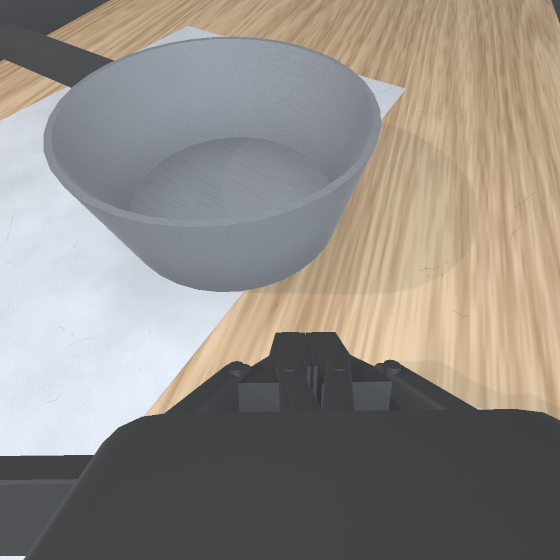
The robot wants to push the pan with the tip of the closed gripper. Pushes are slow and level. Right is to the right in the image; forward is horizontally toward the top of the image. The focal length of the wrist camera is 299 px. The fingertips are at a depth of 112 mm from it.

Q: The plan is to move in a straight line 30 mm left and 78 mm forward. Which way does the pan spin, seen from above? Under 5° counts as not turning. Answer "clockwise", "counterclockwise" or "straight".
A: straight

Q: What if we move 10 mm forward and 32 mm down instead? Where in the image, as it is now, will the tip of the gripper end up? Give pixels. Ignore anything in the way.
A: [299, 353]

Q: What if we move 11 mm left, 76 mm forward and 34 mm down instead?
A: [277, 247]
